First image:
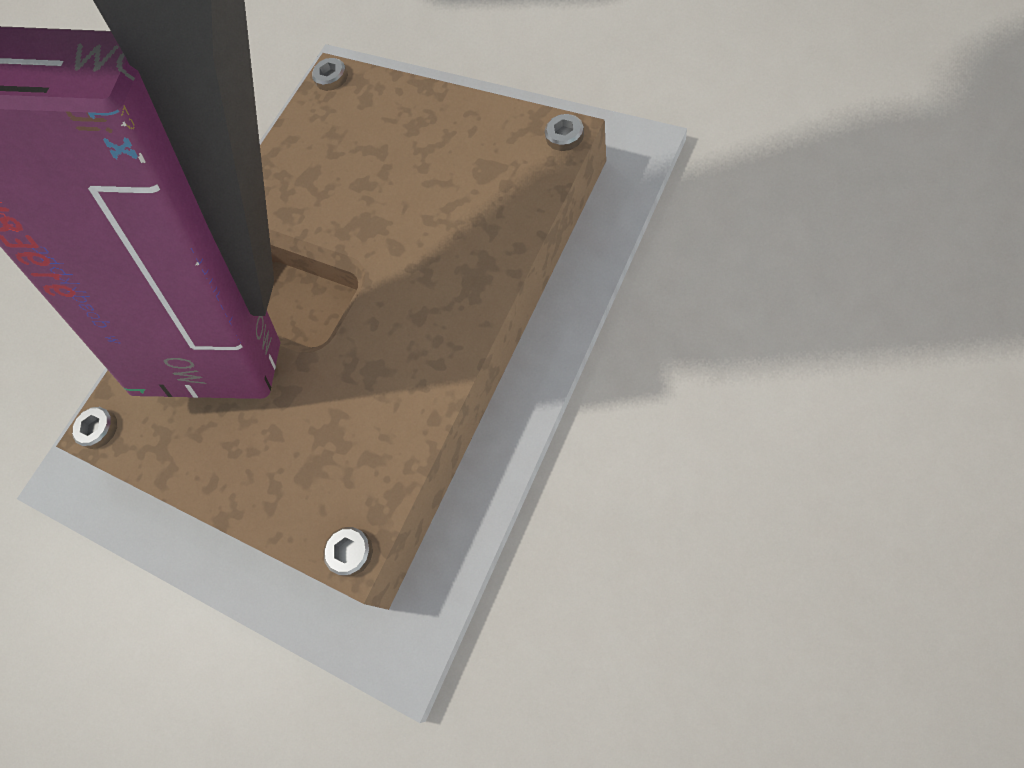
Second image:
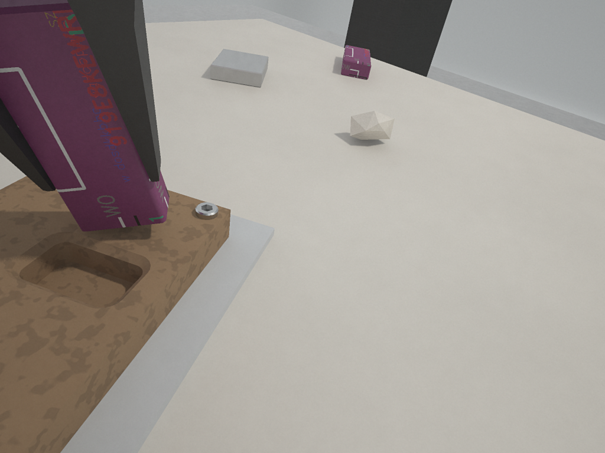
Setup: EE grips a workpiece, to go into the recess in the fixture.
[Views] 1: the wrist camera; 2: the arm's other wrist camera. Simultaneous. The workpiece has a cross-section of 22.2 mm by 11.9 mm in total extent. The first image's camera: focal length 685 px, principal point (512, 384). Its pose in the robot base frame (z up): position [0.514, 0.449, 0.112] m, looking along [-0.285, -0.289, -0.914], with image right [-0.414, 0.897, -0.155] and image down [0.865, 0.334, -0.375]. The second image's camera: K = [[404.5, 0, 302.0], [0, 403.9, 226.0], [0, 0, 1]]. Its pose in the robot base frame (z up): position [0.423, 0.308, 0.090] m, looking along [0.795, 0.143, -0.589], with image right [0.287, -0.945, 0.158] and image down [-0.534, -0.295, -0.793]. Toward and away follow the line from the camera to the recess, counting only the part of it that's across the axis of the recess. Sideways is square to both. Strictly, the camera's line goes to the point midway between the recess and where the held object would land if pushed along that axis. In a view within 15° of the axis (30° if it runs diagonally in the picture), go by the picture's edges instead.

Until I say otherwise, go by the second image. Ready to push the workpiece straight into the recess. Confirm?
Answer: Not yet. Tilt the workpiece's top 14 degrees right and 4 degrees farther from the camera, pivoting on its bottom. Roll it 25 degrees clockwise, as seen from its top. Shift the workpiece 12.7 mm left and 13.8 mm closer to the camera. Then guide it straight in.
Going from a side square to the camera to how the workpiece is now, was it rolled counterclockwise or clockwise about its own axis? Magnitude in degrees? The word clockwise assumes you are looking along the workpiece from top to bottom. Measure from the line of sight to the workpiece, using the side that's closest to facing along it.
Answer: 24 degrees clockwise
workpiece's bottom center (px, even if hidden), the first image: (207, 368)
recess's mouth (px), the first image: (278, 286)
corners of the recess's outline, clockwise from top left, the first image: (243, 231), (360, 271), (316, 347), (198, 300)
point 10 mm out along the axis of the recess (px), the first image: (249, 255)
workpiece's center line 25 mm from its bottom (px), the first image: (144, 267)
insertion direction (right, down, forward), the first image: [0.15, 0.38, 0.91]
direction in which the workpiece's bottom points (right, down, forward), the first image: [-0.05, 0.51, 0.86]
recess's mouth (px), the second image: (81, 266)
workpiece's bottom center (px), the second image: (128, 214)
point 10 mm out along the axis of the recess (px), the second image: (74, 235)
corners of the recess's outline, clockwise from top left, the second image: (10, 269), (60, 233), (147, 263), (106, 305)
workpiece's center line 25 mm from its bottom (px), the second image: (92, 138)
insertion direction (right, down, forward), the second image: [-0.16, 0.79, 0.59]
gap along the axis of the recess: 4.2 mm
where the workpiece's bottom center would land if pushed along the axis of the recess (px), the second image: (129, 226)
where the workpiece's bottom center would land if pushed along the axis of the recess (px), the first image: (221, 378)
